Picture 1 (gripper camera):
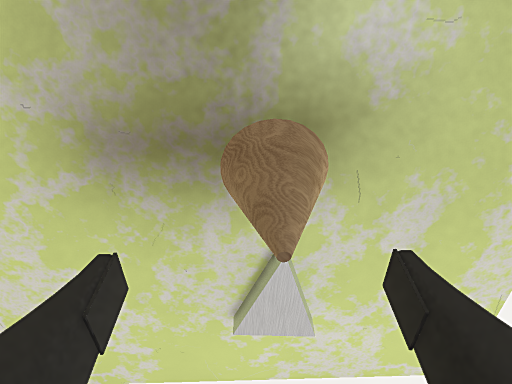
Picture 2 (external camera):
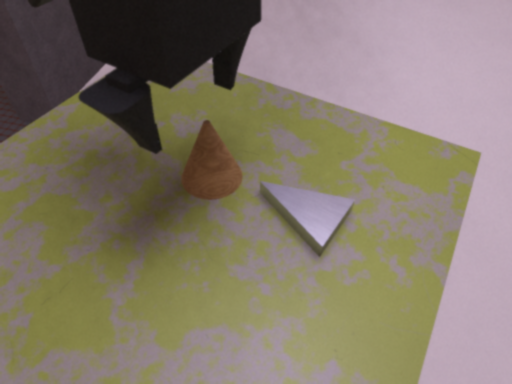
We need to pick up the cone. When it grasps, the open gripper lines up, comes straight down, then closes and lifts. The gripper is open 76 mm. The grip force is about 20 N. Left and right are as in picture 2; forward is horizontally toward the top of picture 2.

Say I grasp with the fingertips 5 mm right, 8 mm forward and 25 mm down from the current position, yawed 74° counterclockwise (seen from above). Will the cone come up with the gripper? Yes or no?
Yes
